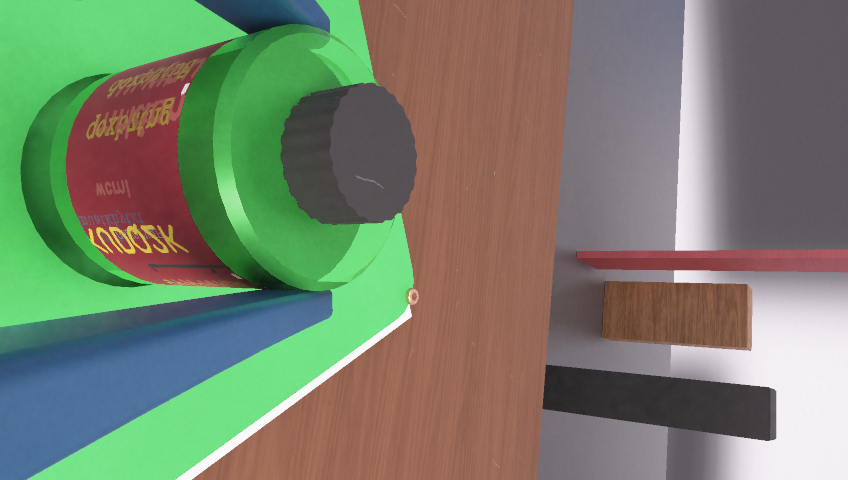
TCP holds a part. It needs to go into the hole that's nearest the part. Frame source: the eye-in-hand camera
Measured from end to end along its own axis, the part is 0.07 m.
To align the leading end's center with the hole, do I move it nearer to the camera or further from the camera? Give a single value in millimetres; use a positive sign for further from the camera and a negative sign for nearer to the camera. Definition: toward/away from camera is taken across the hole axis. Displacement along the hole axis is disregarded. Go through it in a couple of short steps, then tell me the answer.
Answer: Leading end at (155, 178), hole at (134, 181)
Gap along the axis ≈ 7.8 mm
Pushed straight in, it lands at (137, 180)
Its miss has a component of 2.6 px further from the camera
Scale that way ≈ 3.62 px/mm
Offset = 2.6 / 3.62 = 0.7 mm
Final answer: -0.7
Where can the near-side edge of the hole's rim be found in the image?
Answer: (22, 194)
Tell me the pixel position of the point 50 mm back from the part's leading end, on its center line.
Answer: (300, 162)
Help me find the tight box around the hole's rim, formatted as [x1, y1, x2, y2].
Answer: [20, 73, 221, 287]
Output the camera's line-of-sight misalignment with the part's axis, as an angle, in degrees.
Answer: 34 degrees
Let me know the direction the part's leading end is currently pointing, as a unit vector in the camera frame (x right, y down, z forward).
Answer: [-0.83, 0.01, 0.56]
